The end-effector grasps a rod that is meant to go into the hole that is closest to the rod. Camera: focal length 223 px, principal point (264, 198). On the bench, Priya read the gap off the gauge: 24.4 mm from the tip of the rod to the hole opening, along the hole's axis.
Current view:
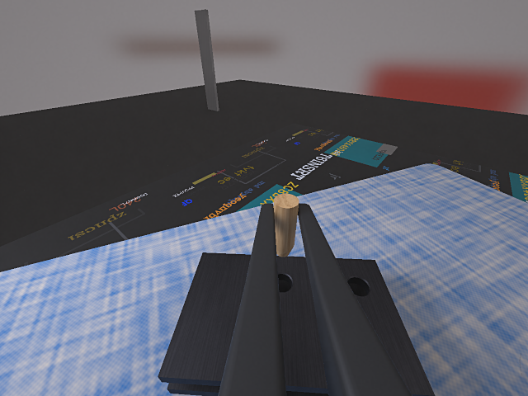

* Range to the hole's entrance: 15.3 cm

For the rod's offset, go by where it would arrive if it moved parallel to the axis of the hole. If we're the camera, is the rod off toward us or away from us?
away from us

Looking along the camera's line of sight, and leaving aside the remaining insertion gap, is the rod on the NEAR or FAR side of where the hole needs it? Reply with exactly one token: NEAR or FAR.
FAR
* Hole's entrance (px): (281, 282)
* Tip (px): (282, 251)
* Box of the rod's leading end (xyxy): [276, 246, 289, 257]
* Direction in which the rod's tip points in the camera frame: [0.00, 0.82, 0.57]
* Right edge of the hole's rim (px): (292, 283)
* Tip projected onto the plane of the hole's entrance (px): (281, 277)
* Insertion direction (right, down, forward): [0.00, 0.82, 0.57]
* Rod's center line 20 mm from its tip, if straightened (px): (284, 226)
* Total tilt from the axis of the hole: 0.0 deg
